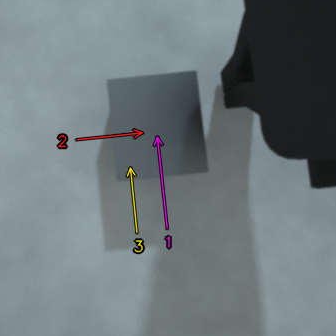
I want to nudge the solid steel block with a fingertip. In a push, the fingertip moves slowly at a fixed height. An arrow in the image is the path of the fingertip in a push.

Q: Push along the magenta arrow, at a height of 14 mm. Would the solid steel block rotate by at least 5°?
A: No.

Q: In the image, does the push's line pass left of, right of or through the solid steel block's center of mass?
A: Through it

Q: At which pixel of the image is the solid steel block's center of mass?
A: (155, 129)

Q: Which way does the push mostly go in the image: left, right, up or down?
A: up

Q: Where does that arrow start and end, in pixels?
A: From (167, 228) to (157, 137)
